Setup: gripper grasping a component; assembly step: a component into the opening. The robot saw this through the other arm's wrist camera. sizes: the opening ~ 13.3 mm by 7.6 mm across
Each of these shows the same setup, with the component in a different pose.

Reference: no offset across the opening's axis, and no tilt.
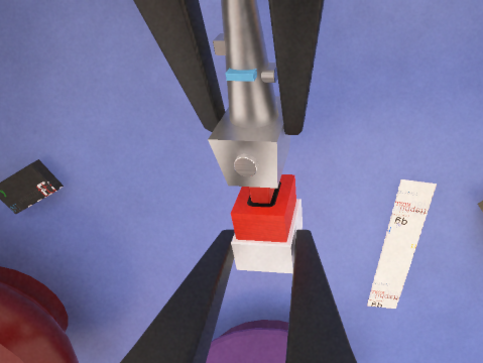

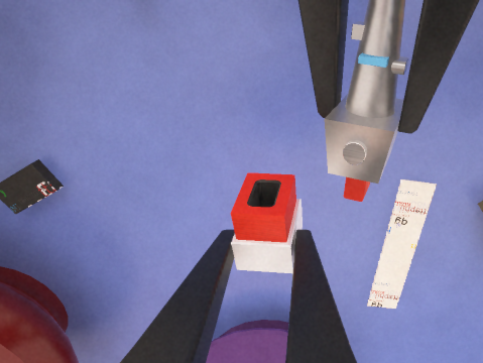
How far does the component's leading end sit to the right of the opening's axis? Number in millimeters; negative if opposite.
+29

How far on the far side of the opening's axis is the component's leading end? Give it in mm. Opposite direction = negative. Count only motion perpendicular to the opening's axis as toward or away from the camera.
-4

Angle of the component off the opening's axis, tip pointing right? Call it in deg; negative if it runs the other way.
-5

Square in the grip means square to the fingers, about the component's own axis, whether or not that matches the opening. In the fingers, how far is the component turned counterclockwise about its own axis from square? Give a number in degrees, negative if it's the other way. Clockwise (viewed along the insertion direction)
0

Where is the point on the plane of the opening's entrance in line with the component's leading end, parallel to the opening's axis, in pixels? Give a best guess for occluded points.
(356, 196)

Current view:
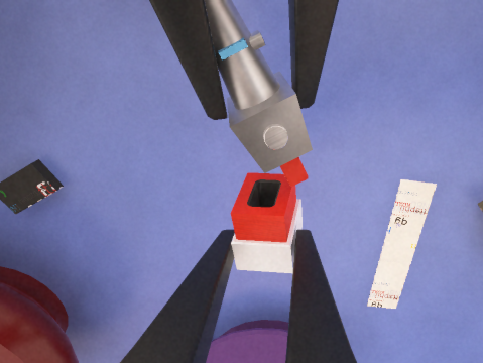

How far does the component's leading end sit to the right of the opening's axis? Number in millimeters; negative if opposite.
+10

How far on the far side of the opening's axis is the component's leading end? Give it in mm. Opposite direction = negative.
-2

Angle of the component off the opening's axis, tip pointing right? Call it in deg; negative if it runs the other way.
+21

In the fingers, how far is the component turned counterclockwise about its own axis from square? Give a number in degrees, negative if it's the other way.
-1

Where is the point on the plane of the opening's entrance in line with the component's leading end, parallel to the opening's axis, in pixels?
(297, 194)

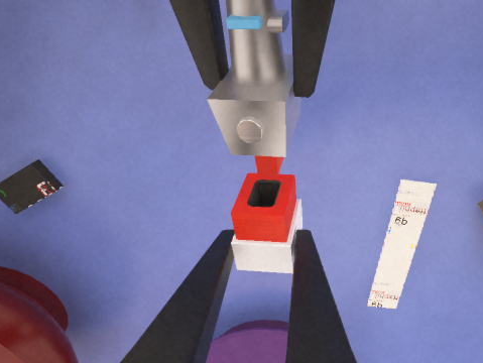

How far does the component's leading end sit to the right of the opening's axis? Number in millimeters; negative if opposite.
+3

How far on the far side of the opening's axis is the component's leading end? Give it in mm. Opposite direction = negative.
-4

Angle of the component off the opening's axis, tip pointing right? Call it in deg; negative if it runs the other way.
+1

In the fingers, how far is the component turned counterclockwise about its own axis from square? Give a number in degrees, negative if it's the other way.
-1

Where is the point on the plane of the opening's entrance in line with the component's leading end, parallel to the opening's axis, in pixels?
(275, 198)

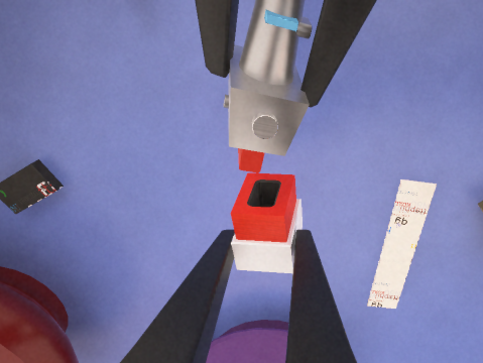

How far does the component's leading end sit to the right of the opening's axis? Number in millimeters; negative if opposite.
-3

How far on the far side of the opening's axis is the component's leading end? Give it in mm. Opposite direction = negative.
-3

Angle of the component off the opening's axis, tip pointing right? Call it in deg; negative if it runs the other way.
-17

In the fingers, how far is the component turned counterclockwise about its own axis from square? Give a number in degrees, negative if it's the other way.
+16

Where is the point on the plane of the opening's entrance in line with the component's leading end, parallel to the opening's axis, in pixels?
(254, 199)

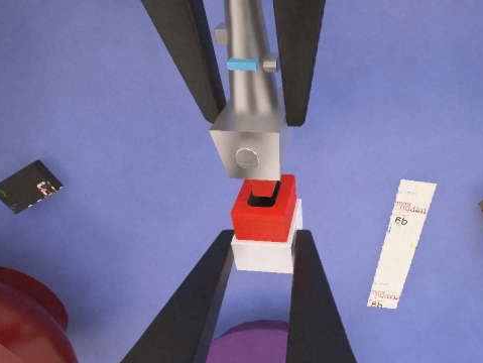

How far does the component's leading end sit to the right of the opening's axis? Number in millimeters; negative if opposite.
+1

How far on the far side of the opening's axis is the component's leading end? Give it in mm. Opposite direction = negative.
0

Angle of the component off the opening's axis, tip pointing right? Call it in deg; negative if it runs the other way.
0

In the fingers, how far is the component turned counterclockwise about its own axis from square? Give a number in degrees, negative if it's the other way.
0

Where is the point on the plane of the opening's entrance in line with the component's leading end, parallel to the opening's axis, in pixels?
(267, 192)
